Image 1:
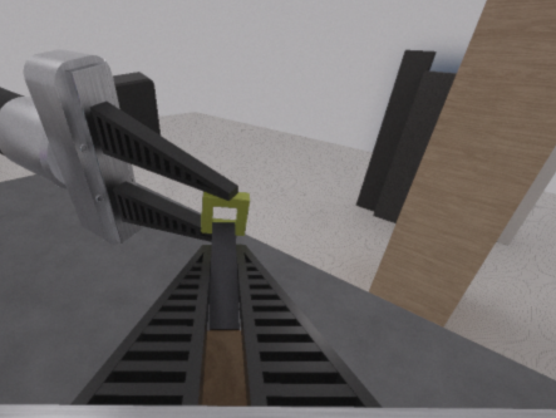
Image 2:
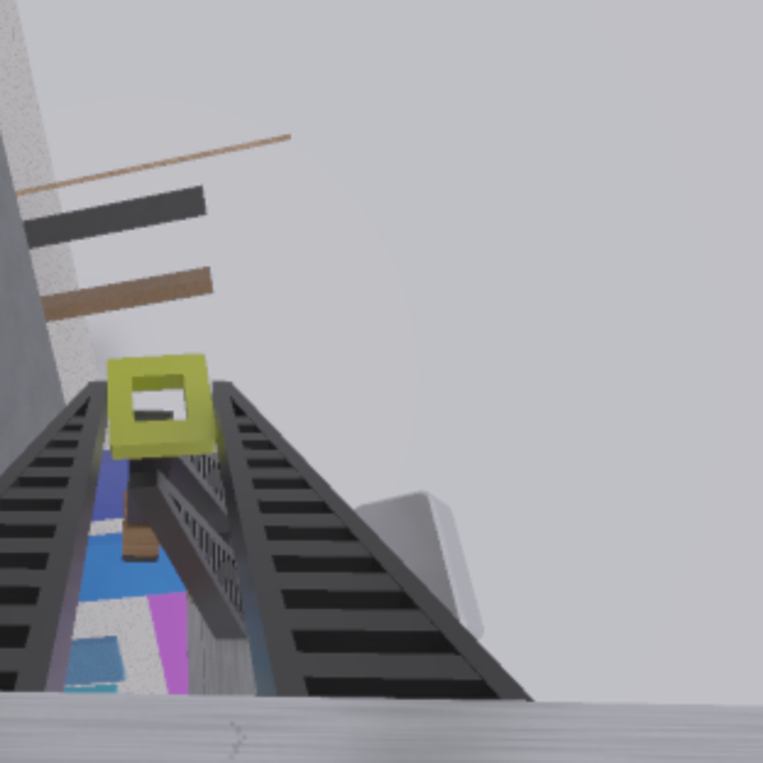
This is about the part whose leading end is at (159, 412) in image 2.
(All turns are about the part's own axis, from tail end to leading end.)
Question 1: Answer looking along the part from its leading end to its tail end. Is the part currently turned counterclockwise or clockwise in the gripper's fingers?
clockwise

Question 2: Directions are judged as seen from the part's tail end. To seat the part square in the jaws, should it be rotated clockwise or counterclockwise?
clockwise

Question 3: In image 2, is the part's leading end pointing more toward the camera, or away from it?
away

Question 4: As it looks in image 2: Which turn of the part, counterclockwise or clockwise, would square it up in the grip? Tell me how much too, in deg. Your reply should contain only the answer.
4.2° clockwise
